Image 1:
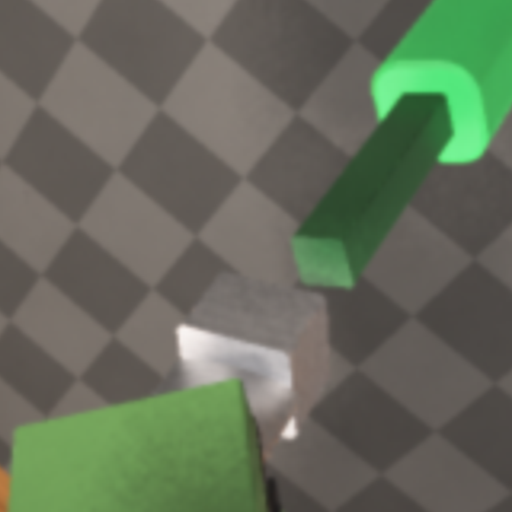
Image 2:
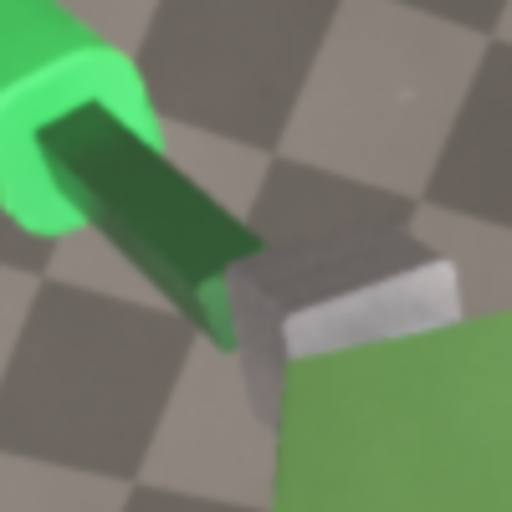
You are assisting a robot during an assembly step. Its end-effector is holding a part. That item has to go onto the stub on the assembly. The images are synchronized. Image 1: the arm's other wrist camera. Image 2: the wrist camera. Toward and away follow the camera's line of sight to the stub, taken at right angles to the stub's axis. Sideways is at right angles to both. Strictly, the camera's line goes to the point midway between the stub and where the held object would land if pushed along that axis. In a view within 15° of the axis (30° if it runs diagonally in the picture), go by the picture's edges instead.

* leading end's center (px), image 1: x=276, y=324
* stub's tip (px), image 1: x=321, y=262
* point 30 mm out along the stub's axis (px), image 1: x=162, y=478
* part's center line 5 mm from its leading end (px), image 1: x=252, y=360
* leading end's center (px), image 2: x=316, y=314
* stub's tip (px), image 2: x=247, y=300
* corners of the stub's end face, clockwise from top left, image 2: x=194, y=287, x=270, y=244, x=298, y=313, x=224, y=356
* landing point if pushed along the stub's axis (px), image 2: x=259, y=265
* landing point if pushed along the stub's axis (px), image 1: x=311, y=276
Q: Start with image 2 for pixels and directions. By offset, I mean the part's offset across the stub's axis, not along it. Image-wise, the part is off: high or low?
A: High
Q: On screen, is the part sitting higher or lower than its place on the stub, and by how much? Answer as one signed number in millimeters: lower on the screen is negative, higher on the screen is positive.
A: +2.1 mm
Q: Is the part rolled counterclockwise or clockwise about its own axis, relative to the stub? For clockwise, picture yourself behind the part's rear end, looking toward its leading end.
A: clockwise
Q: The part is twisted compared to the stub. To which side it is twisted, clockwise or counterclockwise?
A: Clockwise
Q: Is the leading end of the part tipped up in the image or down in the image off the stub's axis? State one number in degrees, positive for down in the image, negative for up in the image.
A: 0
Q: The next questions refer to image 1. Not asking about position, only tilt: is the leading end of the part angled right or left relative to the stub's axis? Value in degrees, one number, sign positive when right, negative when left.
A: -2
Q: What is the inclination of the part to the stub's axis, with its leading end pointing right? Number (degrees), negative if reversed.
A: -2
